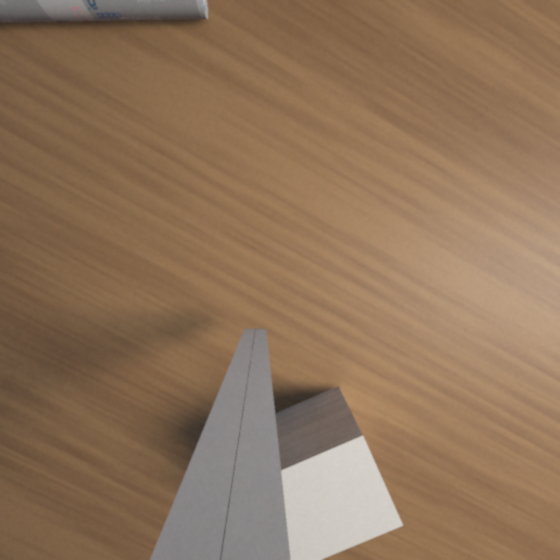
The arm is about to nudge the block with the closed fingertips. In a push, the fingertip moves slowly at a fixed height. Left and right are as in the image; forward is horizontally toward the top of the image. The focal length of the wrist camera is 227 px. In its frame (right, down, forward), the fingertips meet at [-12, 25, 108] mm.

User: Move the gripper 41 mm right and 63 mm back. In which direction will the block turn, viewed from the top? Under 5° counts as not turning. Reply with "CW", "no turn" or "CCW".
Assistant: CW

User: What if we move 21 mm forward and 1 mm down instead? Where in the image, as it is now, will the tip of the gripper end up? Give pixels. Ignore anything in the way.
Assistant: [255, 288]

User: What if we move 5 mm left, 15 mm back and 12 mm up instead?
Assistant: [240, 376]

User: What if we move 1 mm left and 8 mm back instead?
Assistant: [252, 349]

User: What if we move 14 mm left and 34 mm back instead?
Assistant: [227, 401]

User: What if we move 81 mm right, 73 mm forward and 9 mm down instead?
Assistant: [419, 182]
